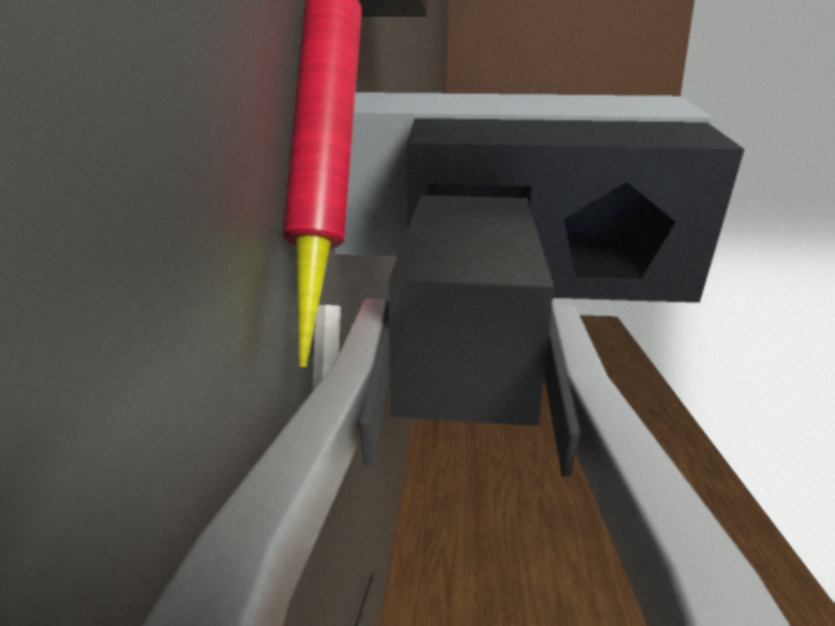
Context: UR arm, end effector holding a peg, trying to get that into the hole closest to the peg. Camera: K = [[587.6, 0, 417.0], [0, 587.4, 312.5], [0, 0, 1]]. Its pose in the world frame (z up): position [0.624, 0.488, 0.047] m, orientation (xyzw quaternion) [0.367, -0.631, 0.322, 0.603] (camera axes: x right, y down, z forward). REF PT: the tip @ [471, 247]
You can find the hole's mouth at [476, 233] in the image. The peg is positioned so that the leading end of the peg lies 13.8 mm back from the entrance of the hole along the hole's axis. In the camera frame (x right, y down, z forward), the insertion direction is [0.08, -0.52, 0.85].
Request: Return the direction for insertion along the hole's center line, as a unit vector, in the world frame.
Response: [0.00, -1.00, 0.00]

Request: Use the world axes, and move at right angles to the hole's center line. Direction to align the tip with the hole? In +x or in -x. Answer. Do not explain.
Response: -x

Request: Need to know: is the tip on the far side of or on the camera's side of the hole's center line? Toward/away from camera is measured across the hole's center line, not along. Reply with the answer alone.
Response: camera's side

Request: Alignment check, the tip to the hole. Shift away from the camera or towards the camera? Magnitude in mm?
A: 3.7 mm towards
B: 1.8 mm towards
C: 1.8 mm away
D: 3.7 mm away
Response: C

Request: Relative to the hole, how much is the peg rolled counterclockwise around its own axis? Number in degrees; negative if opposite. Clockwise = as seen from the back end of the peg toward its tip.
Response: 0.0

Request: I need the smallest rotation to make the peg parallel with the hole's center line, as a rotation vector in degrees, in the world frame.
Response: [1, 0, 7]

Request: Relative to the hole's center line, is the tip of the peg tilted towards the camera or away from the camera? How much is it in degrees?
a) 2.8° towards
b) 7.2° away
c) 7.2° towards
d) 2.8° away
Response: b

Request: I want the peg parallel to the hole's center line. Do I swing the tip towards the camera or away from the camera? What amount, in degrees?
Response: 7.2° towards

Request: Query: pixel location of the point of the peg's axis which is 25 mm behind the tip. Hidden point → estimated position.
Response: [470, 277]

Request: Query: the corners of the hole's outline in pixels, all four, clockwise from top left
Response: [427, 183], [532, 186], [522, 278], [426, 275]

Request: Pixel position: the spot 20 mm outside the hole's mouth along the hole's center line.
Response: [477, 261]

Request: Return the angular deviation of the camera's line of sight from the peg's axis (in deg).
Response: 18.0

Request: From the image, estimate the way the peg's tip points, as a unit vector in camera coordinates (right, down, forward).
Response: [0.10, -0.41, 0.91]

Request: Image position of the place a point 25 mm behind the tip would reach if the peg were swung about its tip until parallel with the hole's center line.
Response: [471, 288]

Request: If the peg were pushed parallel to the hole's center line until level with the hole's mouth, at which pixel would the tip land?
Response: [471, 228]

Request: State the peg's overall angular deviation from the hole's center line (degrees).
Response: 7.3
